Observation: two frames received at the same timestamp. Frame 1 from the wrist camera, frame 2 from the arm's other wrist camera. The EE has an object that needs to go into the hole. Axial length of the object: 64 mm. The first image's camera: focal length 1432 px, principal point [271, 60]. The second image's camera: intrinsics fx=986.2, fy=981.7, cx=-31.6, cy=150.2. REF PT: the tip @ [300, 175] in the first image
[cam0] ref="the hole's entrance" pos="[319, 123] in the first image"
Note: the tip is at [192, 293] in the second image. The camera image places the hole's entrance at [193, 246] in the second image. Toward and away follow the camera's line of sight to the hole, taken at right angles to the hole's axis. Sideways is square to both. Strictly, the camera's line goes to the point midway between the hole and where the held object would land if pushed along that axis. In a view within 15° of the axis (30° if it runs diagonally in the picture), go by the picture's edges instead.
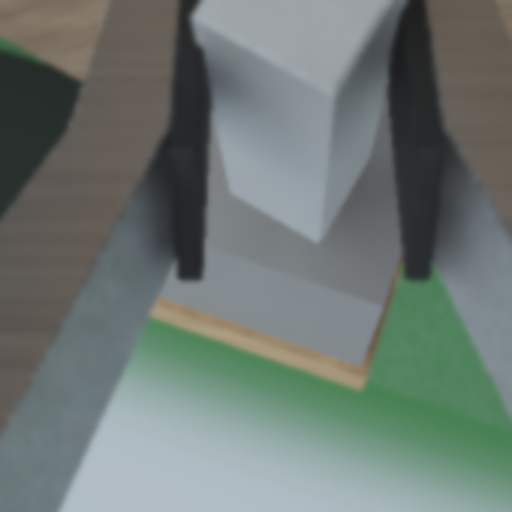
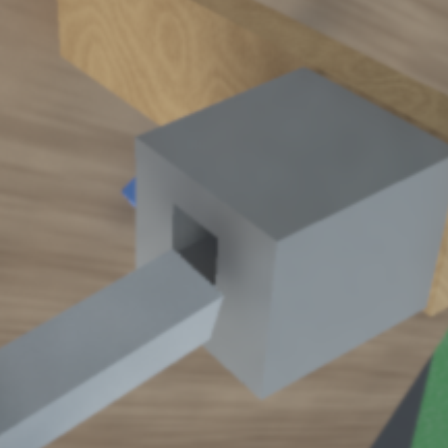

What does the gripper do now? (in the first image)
Swing the object's rear end 6° away from the camera, pivoting on its tip. Twist it 11° counterclockwise, as seen from its rear end. Move the object 1 mm right and 9 mm away from the camera. Then slide it straight in.

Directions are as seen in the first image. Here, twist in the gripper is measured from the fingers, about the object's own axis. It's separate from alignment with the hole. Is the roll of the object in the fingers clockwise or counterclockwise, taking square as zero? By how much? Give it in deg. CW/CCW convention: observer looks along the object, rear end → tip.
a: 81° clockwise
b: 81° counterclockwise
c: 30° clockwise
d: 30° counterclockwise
c

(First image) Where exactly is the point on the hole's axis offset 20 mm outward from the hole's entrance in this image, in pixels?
[327, 61]

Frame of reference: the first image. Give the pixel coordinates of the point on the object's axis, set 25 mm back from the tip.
[301, 121]

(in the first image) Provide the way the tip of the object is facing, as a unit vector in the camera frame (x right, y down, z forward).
[0.02, 0.28, 0.96]

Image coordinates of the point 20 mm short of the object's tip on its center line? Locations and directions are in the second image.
[96, 351]

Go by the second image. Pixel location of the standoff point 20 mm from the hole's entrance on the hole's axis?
[96, 292]

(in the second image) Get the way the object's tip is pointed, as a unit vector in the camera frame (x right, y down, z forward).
[0.82, -0.38, 0.42]

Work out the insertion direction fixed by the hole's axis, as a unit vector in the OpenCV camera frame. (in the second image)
[0.87, -0.35, 0.35]

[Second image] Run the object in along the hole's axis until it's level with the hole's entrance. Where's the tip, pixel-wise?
[230, 274]

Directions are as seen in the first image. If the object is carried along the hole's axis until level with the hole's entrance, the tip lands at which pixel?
[298, 195]

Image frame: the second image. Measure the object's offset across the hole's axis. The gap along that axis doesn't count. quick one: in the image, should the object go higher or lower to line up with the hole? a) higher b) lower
a

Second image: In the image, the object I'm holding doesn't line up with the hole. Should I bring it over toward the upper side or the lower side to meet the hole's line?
upper
